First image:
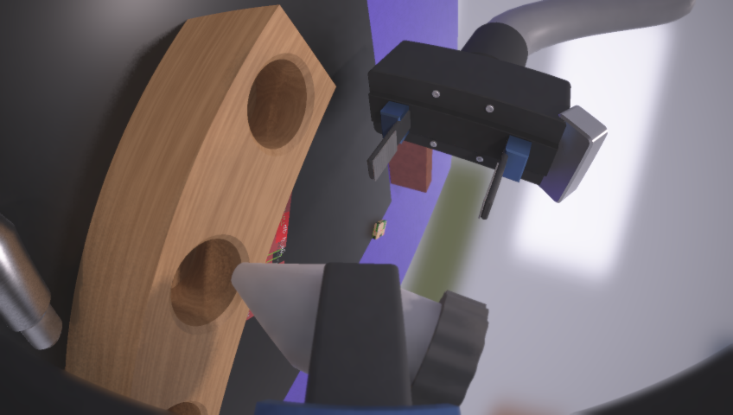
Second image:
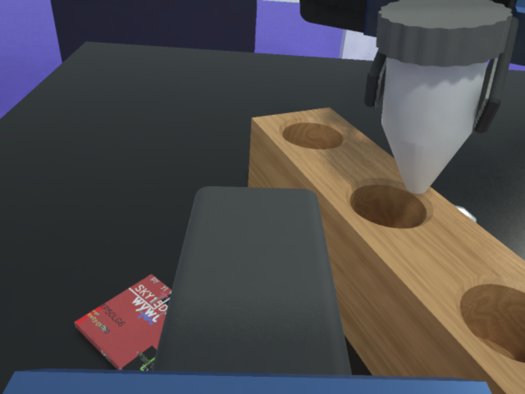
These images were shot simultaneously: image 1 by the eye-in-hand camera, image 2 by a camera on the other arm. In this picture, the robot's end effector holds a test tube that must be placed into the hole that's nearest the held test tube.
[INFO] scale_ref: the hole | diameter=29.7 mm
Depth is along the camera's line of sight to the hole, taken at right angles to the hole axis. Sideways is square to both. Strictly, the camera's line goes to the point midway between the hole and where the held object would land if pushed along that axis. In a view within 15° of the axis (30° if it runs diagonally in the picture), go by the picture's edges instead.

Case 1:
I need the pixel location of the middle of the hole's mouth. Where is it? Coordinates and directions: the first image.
(213, 286)
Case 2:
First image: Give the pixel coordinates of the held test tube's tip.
(239, 274)
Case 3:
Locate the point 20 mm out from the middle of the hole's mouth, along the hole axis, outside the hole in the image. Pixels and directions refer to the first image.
(261, 315)
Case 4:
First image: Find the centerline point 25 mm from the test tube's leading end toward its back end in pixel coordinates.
(317, 315)
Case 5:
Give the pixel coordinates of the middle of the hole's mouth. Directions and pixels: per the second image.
(389, 201)
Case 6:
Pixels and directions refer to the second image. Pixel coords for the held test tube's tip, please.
(416, 188)
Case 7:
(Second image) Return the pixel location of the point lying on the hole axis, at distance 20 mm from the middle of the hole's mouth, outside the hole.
(401, 156)
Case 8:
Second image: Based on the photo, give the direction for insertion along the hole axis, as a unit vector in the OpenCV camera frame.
[-0.06, 0.82, 0.57]
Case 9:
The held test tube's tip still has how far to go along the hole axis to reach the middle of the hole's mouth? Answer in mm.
10.9 mm
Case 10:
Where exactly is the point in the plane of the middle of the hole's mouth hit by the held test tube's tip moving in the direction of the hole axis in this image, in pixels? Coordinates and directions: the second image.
(409, 211)
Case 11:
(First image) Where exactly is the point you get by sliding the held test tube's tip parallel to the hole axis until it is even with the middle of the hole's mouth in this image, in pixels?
(214, 260)
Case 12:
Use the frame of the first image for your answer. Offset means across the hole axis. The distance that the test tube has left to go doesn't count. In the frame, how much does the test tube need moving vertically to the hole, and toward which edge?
7.2 mm, toward the bottom edge
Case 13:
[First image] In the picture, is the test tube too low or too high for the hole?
It's too high in the picture.
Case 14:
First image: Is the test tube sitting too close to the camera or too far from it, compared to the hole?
Too close
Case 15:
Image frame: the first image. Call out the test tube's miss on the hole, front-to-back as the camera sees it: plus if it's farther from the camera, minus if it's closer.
-5.3 mm
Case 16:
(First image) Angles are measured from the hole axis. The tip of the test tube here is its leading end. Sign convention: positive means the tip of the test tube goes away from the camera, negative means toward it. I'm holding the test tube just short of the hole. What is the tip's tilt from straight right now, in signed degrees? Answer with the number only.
-7
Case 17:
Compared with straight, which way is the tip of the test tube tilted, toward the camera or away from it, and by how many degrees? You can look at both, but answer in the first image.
Toward the camera, 7°
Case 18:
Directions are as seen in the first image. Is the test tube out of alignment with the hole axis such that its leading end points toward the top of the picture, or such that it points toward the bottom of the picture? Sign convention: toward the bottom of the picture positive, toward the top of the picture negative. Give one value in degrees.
-1
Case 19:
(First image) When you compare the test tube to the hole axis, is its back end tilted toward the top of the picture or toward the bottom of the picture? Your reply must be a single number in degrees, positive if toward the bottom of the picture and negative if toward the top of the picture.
1
